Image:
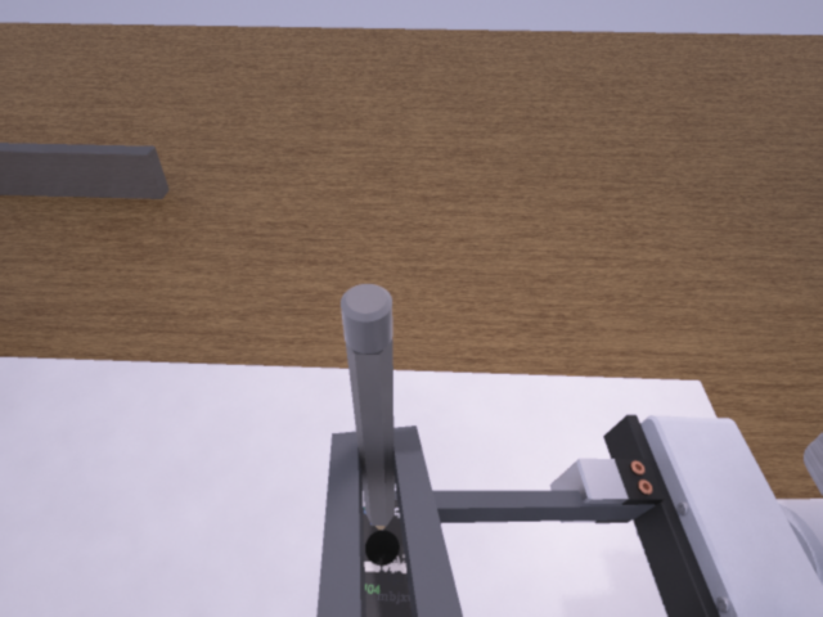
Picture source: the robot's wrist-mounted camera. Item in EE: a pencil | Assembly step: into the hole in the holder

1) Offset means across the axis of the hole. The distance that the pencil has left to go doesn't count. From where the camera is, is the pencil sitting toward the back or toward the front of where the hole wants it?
back
